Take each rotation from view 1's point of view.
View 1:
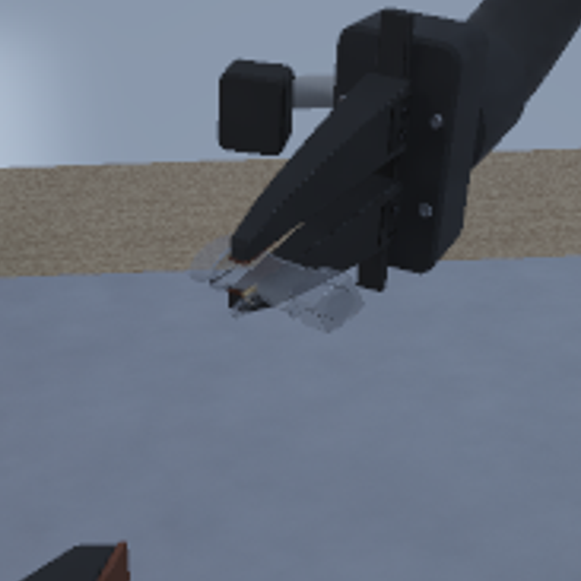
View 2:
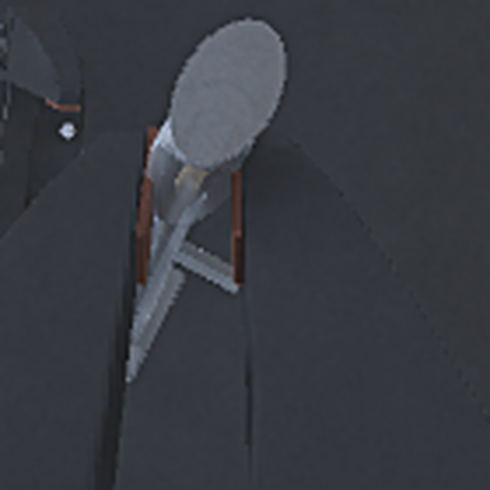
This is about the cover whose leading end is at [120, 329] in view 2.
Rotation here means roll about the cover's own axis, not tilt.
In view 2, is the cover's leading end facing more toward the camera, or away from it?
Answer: away
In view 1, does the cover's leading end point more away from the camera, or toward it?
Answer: toward
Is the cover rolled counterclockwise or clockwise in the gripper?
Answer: counterclockwise
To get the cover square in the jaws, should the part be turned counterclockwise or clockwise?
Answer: clockwise
